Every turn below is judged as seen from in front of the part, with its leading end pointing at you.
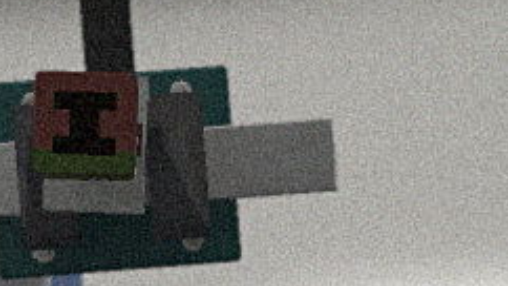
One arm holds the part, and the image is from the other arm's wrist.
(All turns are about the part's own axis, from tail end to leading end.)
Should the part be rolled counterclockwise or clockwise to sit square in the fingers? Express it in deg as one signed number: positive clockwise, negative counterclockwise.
-6
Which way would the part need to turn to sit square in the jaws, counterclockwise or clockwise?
Counterclockwise
